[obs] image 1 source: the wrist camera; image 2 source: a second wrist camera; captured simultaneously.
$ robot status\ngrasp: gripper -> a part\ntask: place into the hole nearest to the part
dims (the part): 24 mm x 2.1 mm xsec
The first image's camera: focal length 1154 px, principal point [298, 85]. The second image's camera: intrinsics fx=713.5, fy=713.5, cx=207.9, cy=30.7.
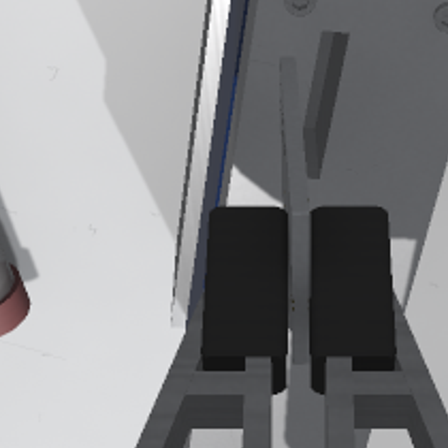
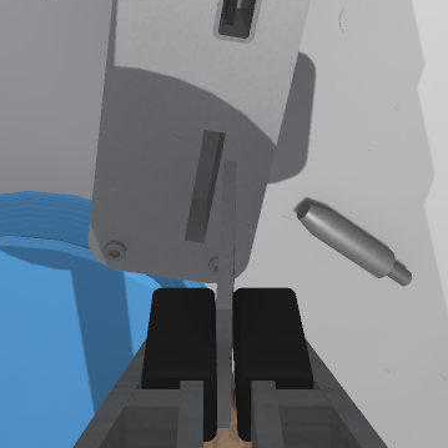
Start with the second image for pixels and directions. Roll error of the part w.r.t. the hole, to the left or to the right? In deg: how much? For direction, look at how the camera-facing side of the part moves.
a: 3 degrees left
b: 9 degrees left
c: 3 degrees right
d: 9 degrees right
b

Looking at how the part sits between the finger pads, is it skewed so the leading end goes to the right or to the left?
Right

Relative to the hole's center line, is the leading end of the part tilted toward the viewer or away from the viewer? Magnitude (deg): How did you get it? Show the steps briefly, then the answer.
If it were straight, the part would be seen about 40° from end-on
It's seen about 40° from end-on
Its back end leans 40 - 40 = 0°
=> 0 degrees

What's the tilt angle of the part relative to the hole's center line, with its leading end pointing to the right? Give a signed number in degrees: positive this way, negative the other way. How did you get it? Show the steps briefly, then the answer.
Leading end at [229, 215]
30 mm back along its center line: [223, 359]
If it were straight, that would be at [226, 359]
The difference has a component of 2.9 px to the left
At about 7.17 px/mm, that's 2.9 / 7.17 = 0.4 mm
Its back end leans asin(0.4 / 30) = 1° that way, so its leading end points to the right
=> 1

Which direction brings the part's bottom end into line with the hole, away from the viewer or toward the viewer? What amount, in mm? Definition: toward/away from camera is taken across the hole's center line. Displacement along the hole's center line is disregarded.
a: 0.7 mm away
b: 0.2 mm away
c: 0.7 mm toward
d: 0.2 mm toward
c

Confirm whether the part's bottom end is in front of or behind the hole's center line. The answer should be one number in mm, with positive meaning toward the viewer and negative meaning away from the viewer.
-0.7
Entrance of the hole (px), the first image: [320, 108]
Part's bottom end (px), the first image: [288, 129]
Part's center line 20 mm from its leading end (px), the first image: [295, 224]
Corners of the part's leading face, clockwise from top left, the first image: [279, 56], [295, 55], [296, 196], [282, 196]
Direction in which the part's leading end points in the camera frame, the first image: [-0.05, -0.56, 0.83]
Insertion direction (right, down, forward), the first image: [-0.04, -0.56, 0.83]
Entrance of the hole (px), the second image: [204, 188]
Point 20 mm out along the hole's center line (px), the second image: [198, 268]
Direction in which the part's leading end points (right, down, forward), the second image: [0.05, -0.44, 0.90]
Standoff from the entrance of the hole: 6.1 mm
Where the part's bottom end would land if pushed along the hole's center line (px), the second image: [229, 193]
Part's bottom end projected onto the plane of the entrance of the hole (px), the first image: [287, 103]

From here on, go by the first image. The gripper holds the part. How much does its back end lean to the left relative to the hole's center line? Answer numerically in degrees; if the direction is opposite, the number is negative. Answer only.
-1

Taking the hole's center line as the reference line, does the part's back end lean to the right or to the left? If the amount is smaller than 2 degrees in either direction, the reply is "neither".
neither
